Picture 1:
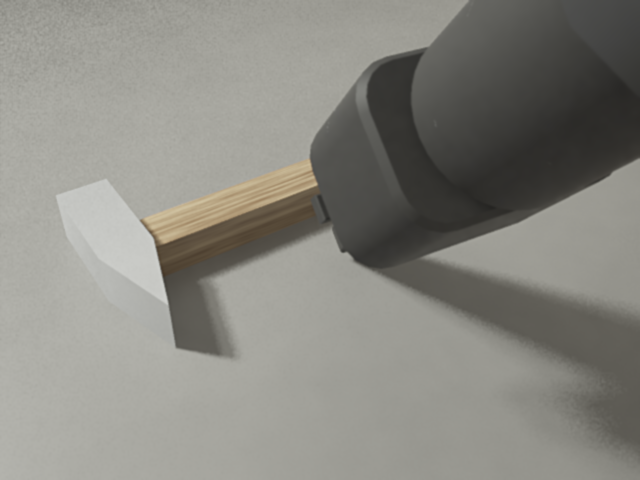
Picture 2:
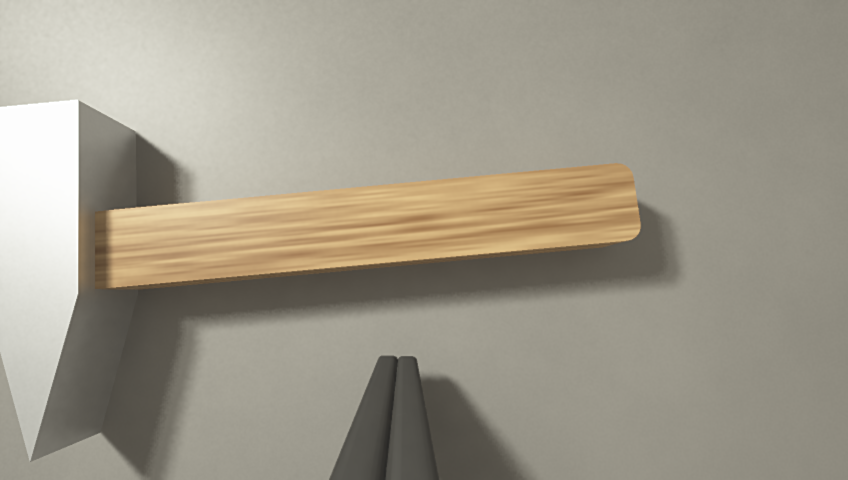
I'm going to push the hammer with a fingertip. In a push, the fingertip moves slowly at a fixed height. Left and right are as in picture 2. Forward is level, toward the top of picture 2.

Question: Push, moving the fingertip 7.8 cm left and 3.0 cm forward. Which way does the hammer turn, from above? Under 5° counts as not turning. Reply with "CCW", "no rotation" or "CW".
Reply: CCW
